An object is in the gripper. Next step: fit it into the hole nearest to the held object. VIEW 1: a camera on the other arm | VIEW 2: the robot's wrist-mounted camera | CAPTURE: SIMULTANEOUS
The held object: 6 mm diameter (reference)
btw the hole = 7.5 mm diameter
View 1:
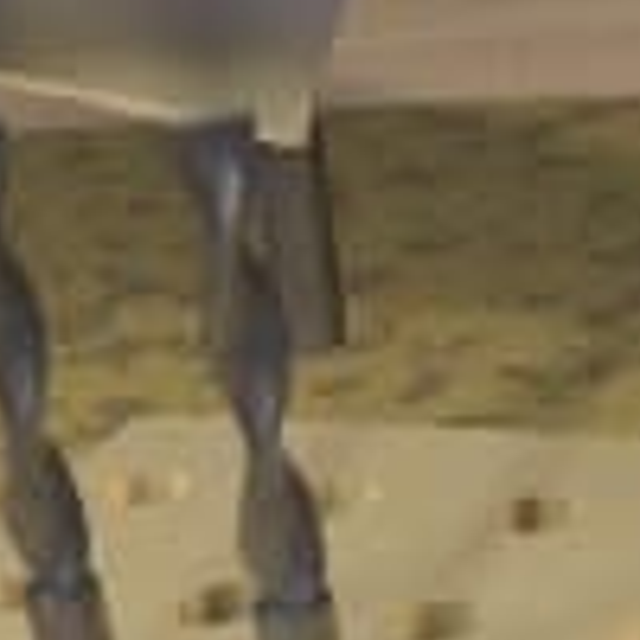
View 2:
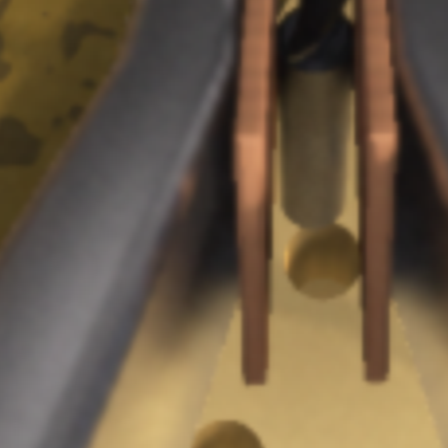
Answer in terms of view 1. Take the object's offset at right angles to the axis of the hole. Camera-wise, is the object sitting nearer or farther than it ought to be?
farther

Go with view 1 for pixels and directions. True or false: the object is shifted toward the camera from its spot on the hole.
False

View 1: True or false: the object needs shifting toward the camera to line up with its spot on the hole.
True
